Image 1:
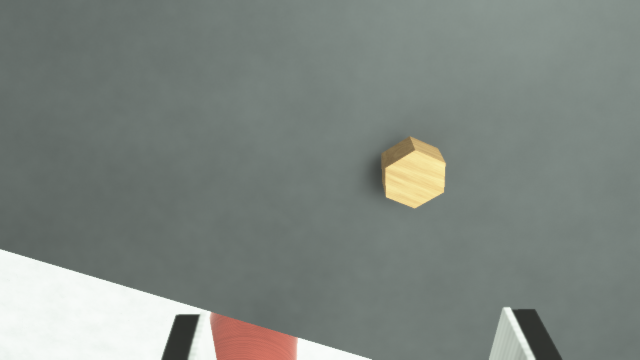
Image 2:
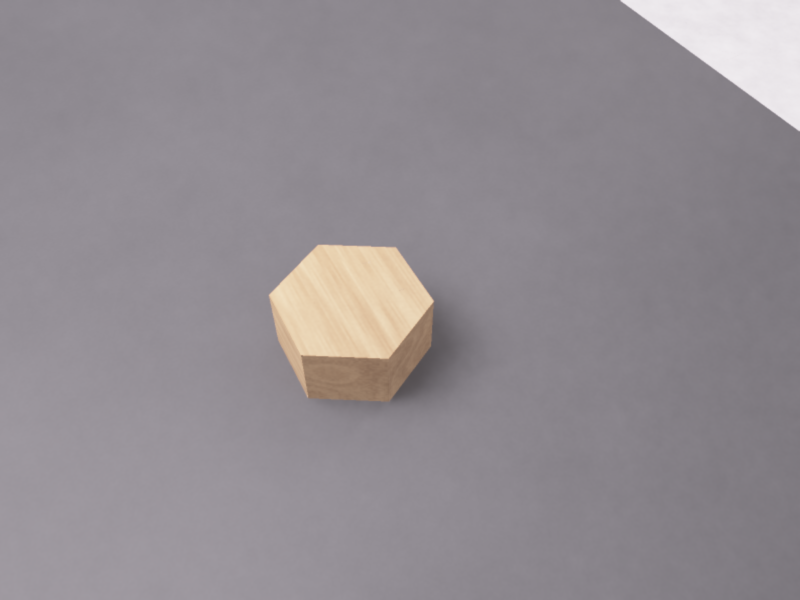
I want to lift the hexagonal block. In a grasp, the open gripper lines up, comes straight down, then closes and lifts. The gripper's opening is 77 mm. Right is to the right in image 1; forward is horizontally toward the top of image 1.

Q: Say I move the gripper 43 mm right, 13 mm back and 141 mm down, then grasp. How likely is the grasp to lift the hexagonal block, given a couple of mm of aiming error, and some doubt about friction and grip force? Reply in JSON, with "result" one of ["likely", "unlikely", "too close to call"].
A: {"result": "likely"}

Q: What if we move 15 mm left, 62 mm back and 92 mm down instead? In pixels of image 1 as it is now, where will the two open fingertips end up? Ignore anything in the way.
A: (230, 278) and (381, 275)

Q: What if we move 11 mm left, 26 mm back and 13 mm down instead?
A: (196, 359) and (432, 356)

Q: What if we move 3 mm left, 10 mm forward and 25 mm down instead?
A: (216, 250) and (465, 247)
